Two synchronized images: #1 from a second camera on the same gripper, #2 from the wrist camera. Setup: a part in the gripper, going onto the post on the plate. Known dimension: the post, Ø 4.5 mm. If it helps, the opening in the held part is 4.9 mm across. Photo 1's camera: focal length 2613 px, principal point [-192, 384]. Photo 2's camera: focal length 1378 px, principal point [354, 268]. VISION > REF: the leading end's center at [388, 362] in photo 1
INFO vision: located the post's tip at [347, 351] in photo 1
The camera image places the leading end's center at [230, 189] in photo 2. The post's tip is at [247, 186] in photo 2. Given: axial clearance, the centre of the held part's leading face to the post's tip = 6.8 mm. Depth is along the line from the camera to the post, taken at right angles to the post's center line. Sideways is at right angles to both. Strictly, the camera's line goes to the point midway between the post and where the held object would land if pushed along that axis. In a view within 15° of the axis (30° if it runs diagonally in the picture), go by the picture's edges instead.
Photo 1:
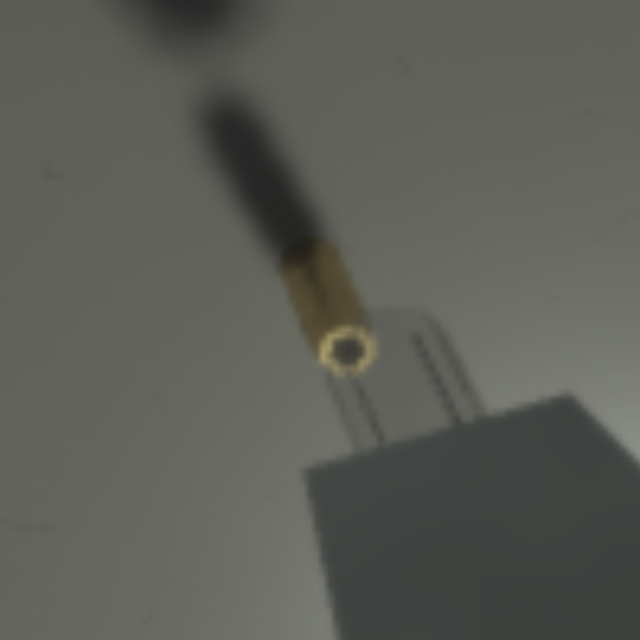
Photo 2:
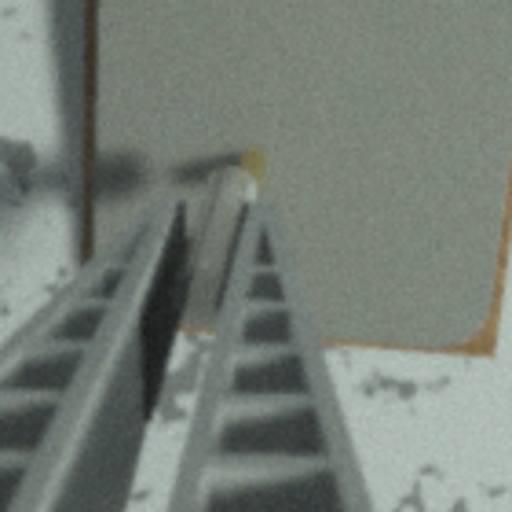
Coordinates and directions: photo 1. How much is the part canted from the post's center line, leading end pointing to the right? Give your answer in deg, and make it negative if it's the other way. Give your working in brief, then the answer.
Leading end at [388, 362]
10 mm back along its center line: [421, 435]
If it were straight, that would be at [421, 435]
The difference has a component of 0.2 px to the left
At about 17.28 px/mm, that's 0.2 / 17.28 = 0.0 mm
Its rear end leans asin(0.0 / 10) = 0° that way
Final answer: 0
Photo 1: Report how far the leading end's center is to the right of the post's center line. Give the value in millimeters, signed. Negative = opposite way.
2.1
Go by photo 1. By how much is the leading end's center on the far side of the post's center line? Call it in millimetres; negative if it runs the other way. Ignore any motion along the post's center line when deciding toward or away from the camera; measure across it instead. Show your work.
Photo 1: leading end at [388, 362], post at [347, 351]
Photo 2: leading end at [230, 189], post at [247, 186]
Let g be the gap along the axis, d the offset away from photo 1's camera, and s the offset to the right in photo 1
s ≈ 2.1 mm
In photo 1 it looks 1.6 mm out along the axis: 0.47 g + 0.88 d - 0.01 s = 1.6
In photo 2 it looks 1.1 mm out along the axis: 0.33 g - 0.35 d - 0.88 s = 1.1
Solving: g = 7.0 mm, d = -1.9 mm
Final answer: -1.9
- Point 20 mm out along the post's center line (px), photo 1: [410, 499]
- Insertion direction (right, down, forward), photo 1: [0.00, -0.44, 0.90]
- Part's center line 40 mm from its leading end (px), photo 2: [204, 290]
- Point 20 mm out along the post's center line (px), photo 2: [237, 230]
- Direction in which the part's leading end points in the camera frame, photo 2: [0.00, -0.38, 0.93]
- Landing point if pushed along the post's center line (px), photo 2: [234, 175]
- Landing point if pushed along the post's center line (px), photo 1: [367, 316]
